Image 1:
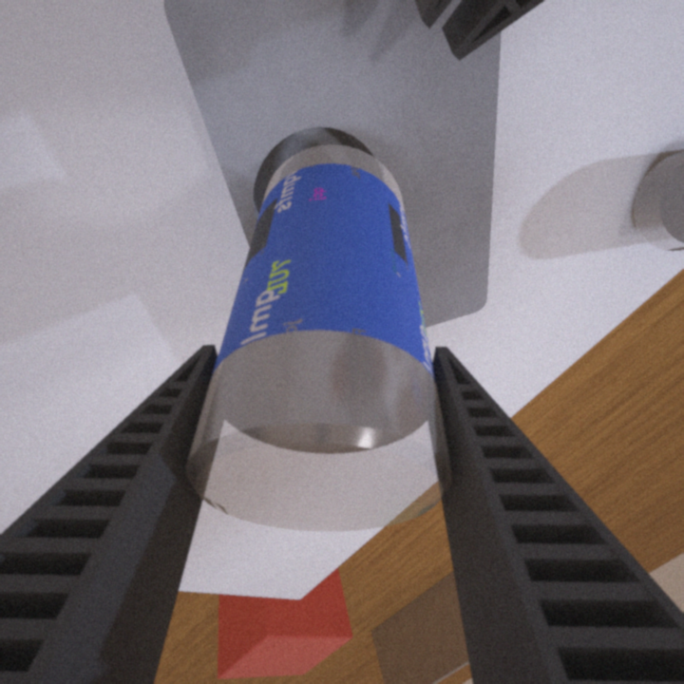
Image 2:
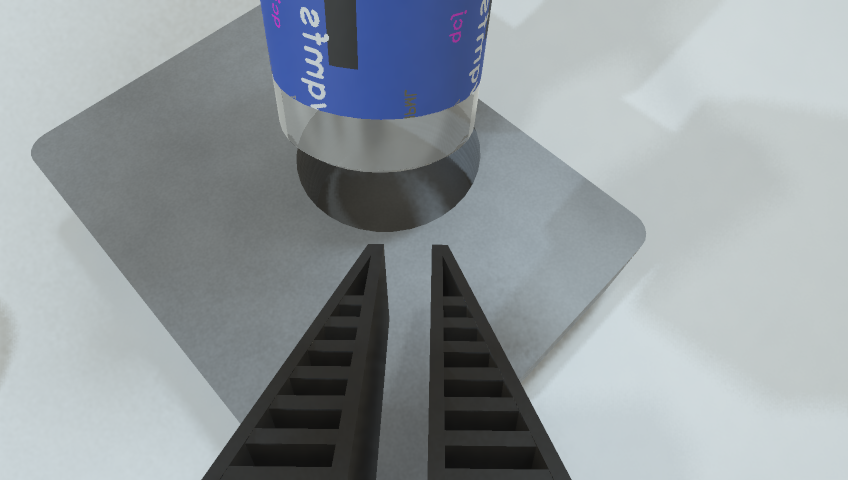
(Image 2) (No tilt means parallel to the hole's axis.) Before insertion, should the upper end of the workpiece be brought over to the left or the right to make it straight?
left
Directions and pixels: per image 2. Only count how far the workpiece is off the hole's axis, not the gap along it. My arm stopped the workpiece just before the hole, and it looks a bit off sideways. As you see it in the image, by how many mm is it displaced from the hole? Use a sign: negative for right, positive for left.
+1.5 mm
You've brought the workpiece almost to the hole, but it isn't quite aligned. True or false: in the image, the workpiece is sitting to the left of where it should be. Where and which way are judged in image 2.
True
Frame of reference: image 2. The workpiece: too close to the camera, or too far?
Too close
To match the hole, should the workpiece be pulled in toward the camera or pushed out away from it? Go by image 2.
Pushed out
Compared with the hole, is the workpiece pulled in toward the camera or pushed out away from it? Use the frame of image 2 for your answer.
Pulled in
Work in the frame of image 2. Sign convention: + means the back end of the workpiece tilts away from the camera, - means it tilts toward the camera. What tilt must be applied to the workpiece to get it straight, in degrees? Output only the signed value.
-18
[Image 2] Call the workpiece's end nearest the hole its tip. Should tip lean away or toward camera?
away
